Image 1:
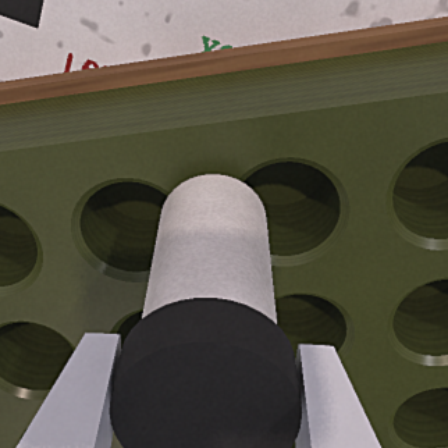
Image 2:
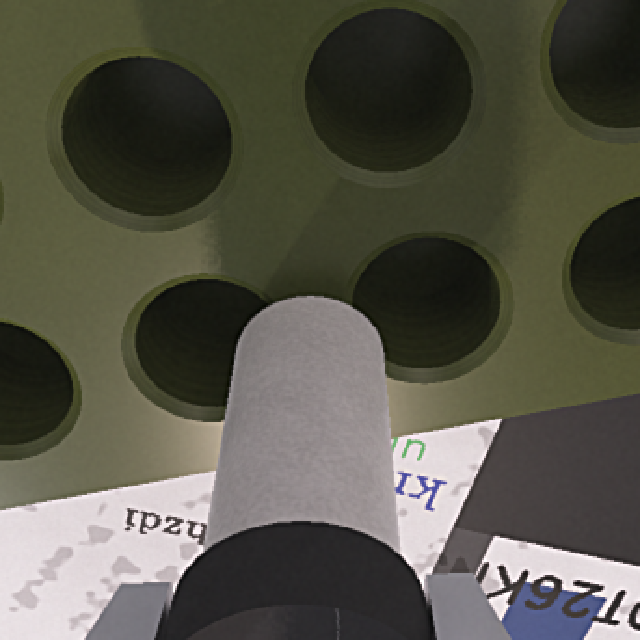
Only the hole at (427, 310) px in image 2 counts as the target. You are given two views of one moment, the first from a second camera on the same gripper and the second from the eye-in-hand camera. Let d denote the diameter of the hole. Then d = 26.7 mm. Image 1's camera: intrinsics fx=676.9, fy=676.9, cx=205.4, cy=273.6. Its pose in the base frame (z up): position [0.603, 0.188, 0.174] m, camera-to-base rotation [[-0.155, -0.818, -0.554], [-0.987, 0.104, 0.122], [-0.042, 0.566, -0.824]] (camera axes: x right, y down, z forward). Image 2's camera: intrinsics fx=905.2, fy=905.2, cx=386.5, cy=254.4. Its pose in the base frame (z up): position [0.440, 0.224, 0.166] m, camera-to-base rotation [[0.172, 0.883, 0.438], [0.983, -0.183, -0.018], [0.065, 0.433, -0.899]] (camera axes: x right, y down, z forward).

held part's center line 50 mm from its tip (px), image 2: (301, 581)
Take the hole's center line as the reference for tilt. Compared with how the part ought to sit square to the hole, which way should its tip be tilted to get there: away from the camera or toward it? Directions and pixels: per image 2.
Away from the camera
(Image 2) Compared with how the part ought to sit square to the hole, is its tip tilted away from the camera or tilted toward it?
Toward it
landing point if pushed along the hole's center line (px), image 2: (310, 345)
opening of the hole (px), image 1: (131, 232)
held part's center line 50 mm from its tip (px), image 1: (208, 351)
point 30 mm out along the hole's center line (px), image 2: (449, 410)
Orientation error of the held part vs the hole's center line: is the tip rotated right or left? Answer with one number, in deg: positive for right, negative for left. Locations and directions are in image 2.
1
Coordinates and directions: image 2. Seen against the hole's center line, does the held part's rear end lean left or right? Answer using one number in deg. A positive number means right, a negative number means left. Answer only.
-1
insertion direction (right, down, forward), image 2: [-0.06, -0.43, 0.90]
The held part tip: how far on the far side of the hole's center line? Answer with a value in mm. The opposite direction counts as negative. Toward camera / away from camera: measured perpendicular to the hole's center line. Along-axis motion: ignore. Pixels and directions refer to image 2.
4.8
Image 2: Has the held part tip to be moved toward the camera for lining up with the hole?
yes
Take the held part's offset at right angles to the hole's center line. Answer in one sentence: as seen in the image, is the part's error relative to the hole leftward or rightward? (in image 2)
Its error is leftward.
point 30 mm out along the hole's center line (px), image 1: (112, 304)
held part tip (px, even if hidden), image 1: (213, 221)
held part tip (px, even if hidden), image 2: (310, 356)
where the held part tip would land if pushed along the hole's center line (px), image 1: (213, 213)
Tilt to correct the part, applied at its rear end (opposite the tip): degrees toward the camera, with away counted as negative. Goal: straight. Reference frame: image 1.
-2°
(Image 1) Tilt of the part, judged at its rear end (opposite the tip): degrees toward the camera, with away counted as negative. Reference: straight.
2°
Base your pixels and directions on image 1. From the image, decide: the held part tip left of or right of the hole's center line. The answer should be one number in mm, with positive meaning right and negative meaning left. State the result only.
19.6
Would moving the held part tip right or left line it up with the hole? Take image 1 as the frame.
left
